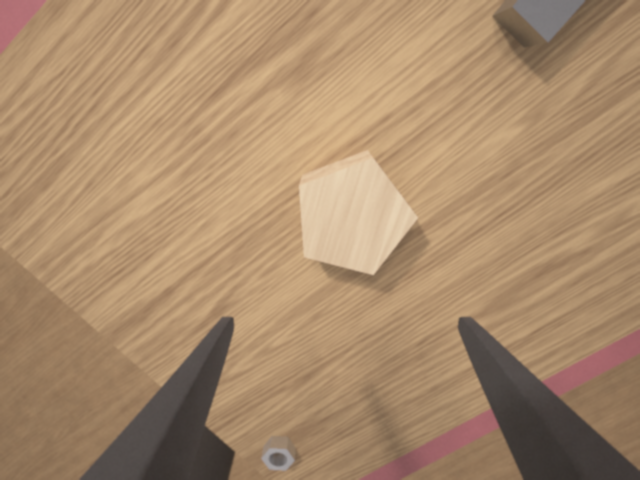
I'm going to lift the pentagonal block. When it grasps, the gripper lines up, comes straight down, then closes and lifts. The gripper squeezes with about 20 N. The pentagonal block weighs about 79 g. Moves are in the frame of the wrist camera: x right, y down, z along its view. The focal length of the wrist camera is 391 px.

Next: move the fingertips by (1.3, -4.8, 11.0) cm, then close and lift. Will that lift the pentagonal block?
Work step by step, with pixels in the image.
Open fingertips: (289, 215) and (419, 215)
Their height above the table: 1.9 cm
Way in: clear.
The fingers overlap it by 1.5 cm from their tips.
Width at the pads: 7.2 cm
Once gripped, the pads press on it head-on.
Weight: about 79 g
Center of mass: (351, 212), 0.3 cm horizontally from the middle of where it's gripped
The pads can hold that.
Answer: Yes

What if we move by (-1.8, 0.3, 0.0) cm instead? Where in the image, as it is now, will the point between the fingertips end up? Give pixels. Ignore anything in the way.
(299, 330)

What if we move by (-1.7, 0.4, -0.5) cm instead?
(301, 335)

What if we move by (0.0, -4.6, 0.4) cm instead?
(344, 203)

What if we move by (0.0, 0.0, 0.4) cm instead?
(344, 319)

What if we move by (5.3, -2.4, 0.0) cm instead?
(484, 261)

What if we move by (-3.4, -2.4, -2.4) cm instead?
(245, 263)

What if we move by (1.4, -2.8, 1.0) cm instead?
(378, 249)

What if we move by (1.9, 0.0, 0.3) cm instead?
(392, 320)
